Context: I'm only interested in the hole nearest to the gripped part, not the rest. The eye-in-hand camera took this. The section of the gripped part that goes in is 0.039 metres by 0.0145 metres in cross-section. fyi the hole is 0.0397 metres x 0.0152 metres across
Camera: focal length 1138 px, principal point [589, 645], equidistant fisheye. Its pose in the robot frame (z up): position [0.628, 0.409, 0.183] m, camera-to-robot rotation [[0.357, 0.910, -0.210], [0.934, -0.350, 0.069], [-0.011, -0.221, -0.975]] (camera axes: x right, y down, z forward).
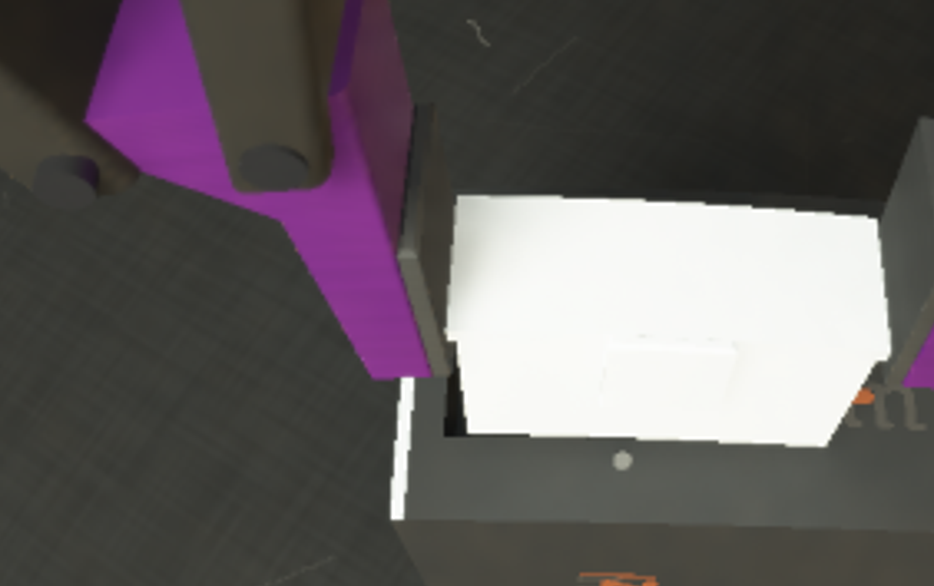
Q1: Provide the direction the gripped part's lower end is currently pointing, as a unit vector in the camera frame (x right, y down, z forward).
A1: [-0.04, 0.23, 0.97]
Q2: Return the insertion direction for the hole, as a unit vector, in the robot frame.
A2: [0.00, 0.00, -1.00]
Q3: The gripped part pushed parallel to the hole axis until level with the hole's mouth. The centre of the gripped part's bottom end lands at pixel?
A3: [648, 384]
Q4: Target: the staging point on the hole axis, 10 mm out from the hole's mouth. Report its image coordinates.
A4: [625, 334]
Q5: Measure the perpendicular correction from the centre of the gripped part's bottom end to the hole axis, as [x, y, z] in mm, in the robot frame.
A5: [-1.9, -2.2, 0.0]
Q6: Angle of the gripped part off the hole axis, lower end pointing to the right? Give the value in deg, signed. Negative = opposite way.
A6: -3
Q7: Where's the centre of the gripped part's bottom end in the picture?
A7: [648, 379]
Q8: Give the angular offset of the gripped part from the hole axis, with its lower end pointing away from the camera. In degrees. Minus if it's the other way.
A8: -1
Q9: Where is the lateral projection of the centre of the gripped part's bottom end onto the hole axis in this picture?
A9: [624, 371]
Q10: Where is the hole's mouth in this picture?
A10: [623, 376]
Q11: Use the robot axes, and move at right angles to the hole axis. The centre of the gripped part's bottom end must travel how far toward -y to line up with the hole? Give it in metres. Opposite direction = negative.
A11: 0.002
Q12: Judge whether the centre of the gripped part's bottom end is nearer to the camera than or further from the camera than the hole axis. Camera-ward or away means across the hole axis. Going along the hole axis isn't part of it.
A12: Nearer
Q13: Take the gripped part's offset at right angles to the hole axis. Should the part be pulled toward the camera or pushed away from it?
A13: pushed
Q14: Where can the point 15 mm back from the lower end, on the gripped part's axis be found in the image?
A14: [662, 312]
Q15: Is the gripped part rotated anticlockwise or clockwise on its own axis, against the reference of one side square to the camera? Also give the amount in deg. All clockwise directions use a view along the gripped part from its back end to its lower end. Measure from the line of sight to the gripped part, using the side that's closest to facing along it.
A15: 11° anticlockwise
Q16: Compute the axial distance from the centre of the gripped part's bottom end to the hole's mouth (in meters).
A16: 0.001
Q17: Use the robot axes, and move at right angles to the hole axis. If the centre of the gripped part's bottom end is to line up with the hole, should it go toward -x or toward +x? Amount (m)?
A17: 0.002 m -x
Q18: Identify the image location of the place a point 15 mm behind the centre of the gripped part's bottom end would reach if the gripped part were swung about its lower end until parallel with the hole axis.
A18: [654, 313]
